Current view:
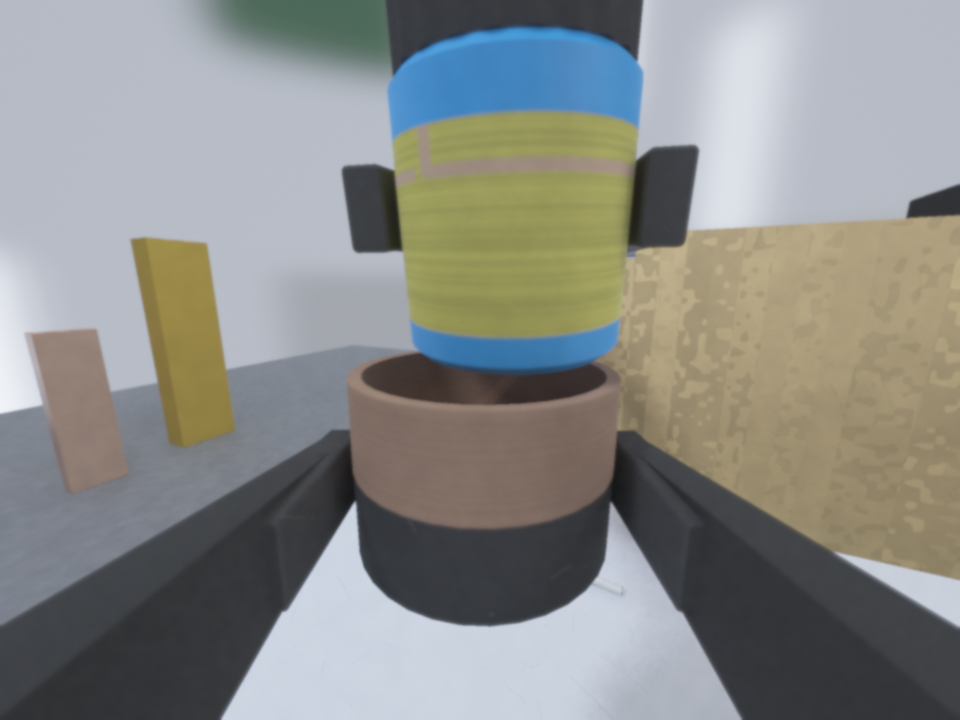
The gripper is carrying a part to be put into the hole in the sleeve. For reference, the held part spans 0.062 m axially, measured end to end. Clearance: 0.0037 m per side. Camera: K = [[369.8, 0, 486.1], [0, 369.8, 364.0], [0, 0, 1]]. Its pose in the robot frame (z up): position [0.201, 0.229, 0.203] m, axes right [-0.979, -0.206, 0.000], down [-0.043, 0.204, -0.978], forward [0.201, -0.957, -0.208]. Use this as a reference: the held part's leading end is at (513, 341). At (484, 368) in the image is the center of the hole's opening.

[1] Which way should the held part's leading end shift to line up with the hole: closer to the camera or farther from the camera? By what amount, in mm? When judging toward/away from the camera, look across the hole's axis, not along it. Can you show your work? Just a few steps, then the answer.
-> Leading end at (513, 341), hole at (484, 368)
Gap along the axis ≈ 5.7 mm
Pushed straight in, it lands at (512, 365)
Its miss has a component of 3.3 px farther from the camera
Scale that way ≈ 0.92 px/mm
Offset = 3.3 / 0.92 = 3.6 mm
Answer: 3.6 mm closer

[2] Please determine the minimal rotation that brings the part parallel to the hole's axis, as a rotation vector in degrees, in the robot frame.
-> [9, 0, 0]

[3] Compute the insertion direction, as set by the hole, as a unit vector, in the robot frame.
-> [0.01, 0.00, -1.00]

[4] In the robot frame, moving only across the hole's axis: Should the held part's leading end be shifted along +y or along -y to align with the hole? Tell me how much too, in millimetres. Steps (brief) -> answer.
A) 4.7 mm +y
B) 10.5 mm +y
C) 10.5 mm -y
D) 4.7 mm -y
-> Move right ≈ -6.6 mm, along [-0.99, -0.17, -0.01]
Move farther from the camera ≈ -3.6 mm, along [0.17, -0.99, 0.00]
y: -6.6 × -0.17 + -3.6 × -0.99 = 4.7 mm
Answer: A

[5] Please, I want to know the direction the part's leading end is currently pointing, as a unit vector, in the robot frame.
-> [0.00, -0.15, -0.99]

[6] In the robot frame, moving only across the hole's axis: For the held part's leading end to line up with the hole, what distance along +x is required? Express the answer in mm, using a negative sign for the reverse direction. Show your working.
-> Move right ≈ -6.6 mm, along [-0.99, -0.17, -0.01]
Move farther from the camera ≈ -3.6 mm, along [0.17, -0.99, 0.00]
x: -6.6 × -0.99 + -3.6 × 0.17 = 5.9 mm
Answer: 5.9

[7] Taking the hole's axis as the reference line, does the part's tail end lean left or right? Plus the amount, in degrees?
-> 2° left

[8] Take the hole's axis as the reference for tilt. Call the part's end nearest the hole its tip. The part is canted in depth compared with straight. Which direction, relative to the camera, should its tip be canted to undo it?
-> Toward the camera

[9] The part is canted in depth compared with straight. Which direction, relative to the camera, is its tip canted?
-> Away from the camera
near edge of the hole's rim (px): (477, 405)
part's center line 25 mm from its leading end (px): (512, 227)
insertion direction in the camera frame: [-0.01, 0.98, 0.21]
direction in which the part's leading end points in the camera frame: [0.03, 0.94, 0.35]
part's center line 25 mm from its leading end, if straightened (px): (515, 228)
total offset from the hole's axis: 7.5 mm
